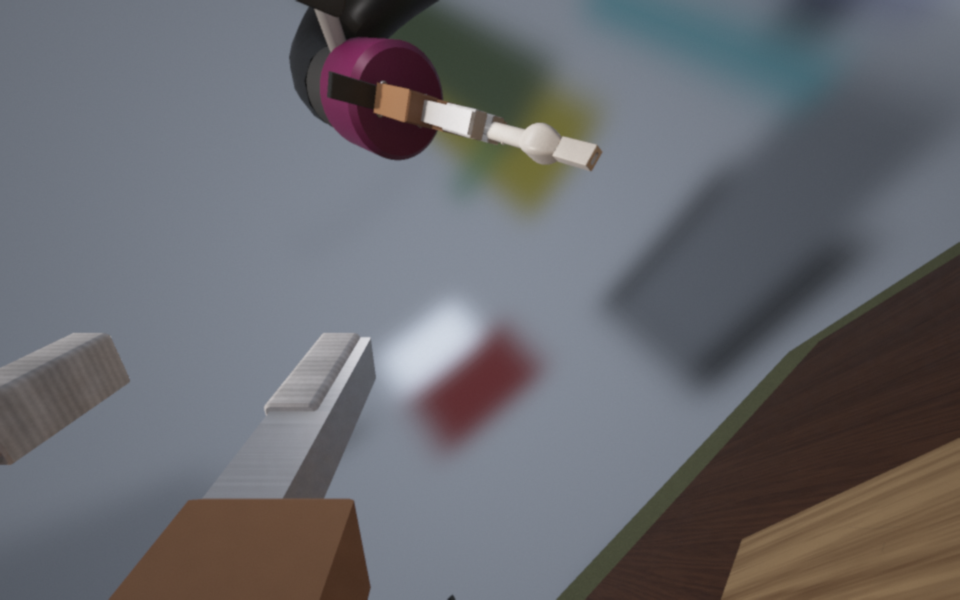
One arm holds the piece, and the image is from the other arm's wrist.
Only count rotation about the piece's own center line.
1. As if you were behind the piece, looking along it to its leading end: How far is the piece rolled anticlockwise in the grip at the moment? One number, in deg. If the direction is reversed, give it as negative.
19

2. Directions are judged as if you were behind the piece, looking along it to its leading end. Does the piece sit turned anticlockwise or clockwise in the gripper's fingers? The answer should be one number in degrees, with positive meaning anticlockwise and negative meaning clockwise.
19
